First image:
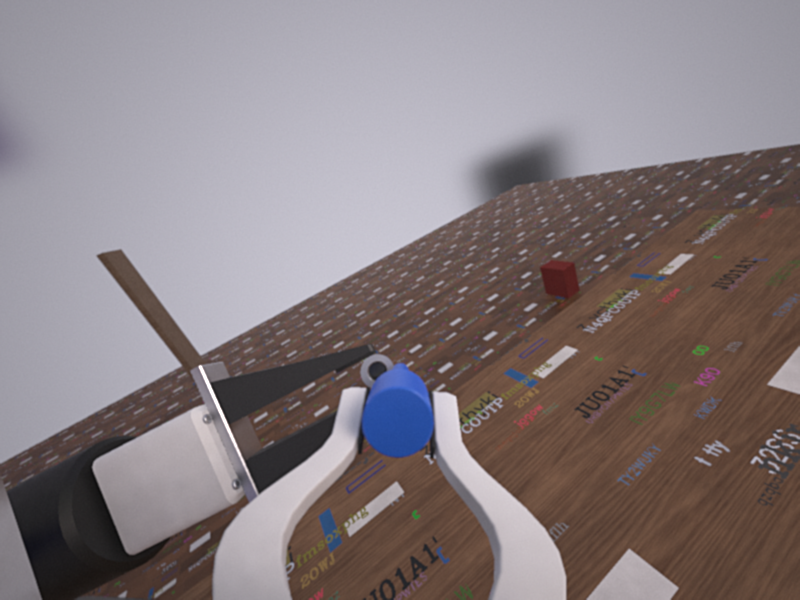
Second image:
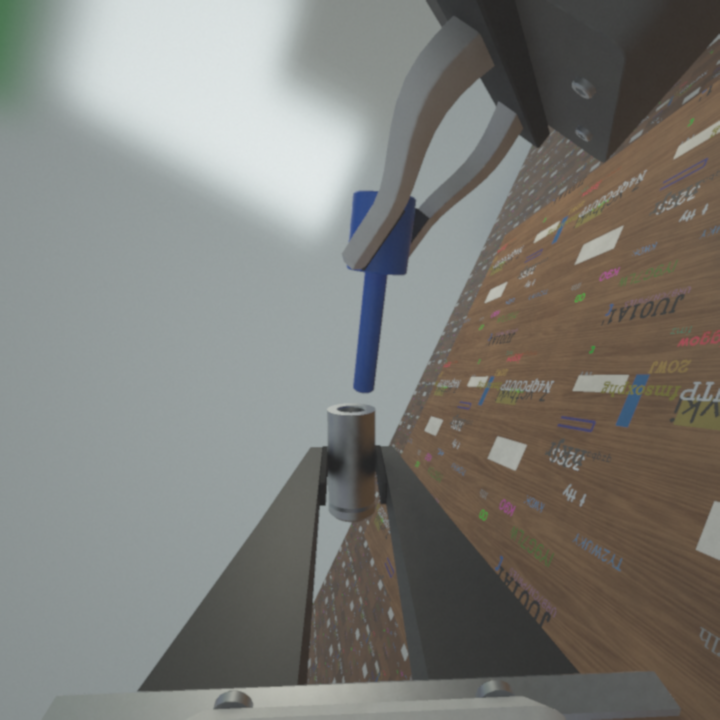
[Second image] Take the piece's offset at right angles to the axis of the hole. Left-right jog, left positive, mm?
4.0 mm
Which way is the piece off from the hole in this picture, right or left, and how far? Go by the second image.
Right, 4.0 mm
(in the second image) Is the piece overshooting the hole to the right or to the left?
right
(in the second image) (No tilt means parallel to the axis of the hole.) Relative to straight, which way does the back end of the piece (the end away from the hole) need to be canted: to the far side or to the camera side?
Far side
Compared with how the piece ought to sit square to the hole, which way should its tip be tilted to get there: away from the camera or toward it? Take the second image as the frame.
Toward it
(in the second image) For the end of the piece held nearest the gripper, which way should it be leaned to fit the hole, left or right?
left
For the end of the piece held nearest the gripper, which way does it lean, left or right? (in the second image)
right
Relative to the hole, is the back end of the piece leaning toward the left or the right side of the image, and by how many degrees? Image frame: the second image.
Toward the right side, 6.0 degrees
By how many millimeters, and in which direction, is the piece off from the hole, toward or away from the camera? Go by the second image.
9.4 mm away from the camera
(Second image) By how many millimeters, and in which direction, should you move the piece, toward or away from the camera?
9.4 mm toward the camera
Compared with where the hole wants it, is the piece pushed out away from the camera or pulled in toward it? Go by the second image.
Pushed out
